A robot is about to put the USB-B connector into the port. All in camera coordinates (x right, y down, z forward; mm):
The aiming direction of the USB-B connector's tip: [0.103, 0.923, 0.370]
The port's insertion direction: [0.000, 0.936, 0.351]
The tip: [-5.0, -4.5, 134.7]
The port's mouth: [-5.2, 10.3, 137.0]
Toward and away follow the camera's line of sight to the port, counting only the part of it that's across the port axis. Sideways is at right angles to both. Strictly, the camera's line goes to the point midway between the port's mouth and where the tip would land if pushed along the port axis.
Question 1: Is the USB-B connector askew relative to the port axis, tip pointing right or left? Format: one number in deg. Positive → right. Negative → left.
+6
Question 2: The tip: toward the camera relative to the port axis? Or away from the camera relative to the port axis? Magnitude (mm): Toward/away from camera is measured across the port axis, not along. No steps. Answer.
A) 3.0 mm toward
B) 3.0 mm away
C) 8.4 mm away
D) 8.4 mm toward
B
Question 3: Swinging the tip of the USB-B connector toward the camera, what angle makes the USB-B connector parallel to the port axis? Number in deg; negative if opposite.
+1
